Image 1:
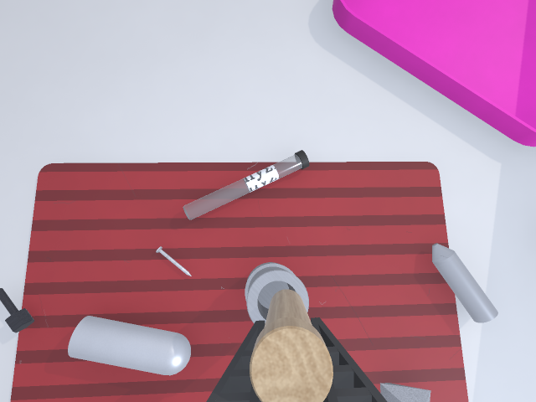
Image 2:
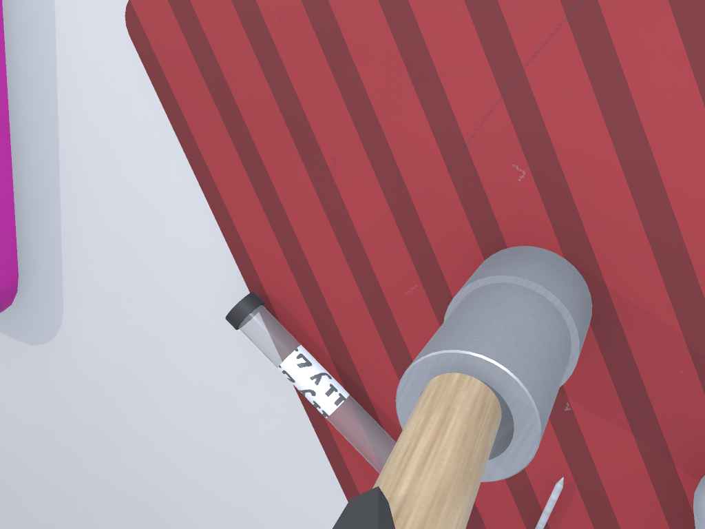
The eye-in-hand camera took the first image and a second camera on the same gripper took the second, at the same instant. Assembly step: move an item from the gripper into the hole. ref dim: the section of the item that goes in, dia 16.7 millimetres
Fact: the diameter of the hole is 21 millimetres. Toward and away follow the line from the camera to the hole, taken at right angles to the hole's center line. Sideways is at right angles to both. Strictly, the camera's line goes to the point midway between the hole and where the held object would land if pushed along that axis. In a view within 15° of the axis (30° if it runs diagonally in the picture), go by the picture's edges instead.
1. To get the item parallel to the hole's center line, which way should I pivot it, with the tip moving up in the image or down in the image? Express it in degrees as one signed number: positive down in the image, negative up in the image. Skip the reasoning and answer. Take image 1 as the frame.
1
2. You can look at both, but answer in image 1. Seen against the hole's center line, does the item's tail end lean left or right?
Left
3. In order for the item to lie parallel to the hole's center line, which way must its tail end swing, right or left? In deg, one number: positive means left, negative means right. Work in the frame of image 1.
-6
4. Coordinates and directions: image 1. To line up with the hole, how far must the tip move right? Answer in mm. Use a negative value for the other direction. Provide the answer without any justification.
-4
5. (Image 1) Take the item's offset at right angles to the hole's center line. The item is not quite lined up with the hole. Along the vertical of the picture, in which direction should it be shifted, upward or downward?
Upward
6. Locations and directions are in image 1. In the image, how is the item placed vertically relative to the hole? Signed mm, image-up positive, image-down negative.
-2 mm
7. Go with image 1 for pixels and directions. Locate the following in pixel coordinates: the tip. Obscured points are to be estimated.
(286, 305)
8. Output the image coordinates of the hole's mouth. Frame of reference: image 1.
(278, 302)
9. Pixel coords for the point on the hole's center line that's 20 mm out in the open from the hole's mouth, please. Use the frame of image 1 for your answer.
(281, 309)
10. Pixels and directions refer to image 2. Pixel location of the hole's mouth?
(464, 418)
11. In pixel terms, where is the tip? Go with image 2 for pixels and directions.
(463, 401)
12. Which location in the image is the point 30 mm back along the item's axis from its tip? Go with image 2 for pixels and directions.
(420, 503)
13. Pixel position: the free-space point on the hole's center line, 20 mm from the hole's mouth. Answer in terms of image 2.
(433, 474)
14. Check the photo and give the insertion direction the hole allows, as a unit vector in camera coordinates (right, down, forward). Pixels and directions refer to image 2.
[0.43, -0.33, 0.84]
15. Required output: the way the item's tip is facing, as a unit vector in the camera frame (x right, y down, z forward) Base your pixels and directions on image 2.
[0.38, -0.41, 0.83]
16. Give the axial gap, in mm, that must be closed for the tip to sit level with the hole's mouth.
1 mm
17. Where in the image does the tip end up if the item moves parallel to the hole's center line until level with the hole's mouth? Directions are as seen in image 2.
(464, 399)
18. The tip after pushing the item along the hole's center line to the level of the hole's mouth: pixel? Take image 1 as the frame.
(286, 305)
